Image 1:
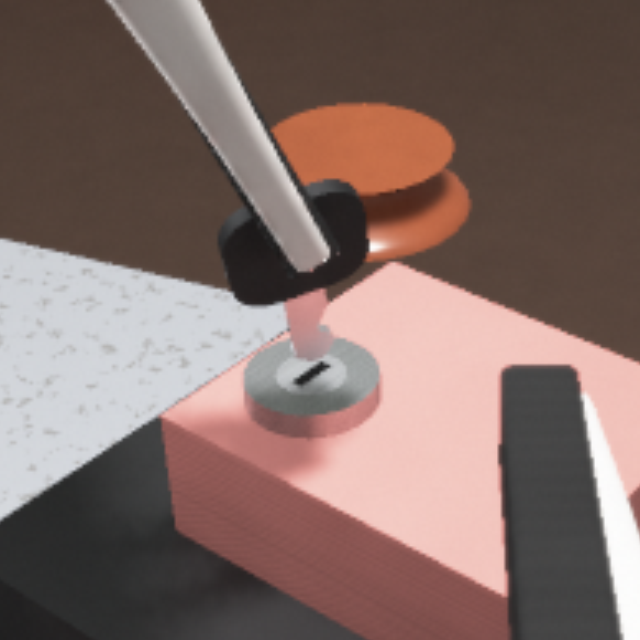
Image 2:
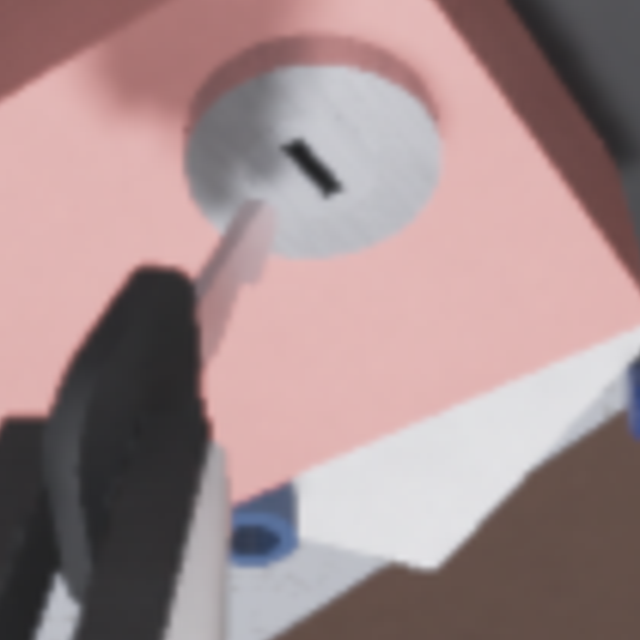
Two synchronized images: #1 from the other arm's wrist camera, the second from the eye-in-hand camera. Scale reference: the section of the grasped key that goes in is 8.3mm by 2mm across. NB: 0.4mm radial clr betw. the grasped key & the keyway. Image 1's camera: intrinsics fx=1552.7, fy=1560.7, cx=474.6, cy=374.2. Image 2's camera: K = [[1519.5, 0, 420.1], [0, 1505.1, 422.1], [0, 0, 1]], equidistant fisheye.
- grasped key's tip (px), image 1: (316, 355)
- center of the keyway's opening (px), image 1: (311, 373)
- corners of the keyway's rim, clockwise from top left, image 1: (291, 381), (321, 361), (331, 366), (301, 386)
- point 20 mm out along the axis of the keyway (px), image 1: (306, 289)
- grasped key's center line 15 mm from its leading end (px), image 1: (307, 312)
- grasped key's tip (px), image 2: (267, 217)
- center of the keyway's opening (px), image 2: (313, 168)
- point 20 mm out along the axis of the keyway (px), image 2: (321, 301)
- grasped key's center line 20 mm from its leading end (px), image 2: (197, 330)
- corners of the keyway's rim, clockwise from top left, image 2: (279, 147), (301, 136), (346, 188), (325, 198)
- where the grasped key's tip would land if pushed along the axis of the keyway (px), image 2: (266, 168)
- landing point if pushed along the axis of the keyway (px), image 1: (318, 388)
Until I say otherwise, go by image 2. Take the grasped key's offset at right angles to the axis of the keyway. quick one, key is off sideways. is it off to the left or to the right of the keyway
to the left
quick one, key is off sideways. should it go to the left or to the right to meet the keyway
to the right
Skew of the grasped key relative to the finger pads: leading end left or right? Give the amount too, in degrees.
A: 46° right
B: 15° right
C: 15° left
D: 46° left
B
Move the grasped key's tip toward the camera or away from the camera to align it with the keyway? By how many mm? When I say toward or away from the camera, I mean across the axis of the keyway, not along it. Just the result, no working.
0.2 mm away
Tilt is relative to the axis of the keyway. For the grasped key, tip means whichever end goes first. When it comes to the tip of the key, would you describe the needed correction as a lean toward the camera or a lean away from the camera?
Toward
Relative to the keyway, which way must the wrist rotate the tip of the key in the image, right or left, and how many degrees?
Left, 20 degrees
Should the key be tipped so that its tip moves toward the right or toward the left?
Its tip should move toward the left.
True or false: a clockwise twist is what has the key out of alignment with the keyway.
True
